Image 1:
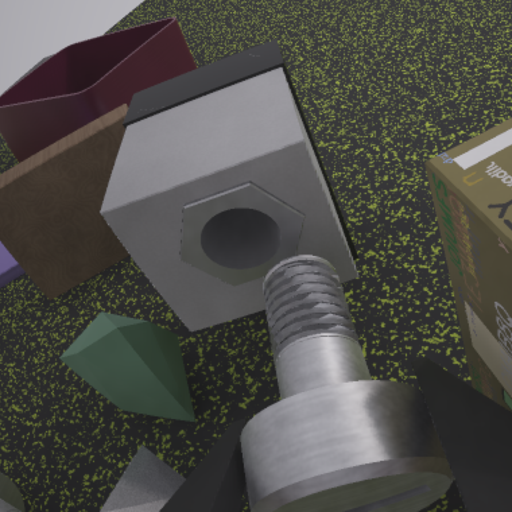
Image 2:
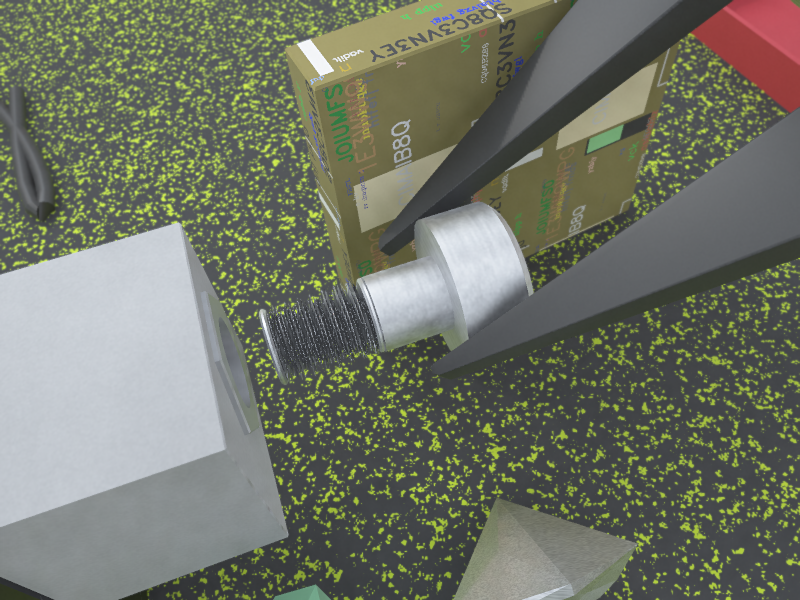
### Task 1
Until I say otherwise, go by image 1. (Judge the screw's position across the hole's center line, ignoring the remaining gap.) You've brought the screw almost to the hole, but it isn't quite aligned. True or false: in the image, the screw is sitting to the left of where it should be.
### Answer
False
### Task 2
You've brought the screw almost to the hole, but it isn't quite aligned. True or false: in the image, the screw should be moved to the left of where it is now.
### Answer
True
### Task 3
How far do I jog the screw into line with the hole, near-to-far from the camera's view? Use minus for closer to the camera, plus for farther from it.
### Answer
-10.6 mm
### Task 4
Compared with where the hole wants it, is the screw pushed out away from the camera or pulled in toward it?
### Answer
Pushed out
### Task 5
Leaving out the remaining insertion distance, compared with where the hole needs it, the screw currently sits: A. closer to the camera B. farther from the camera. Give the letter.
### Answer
B
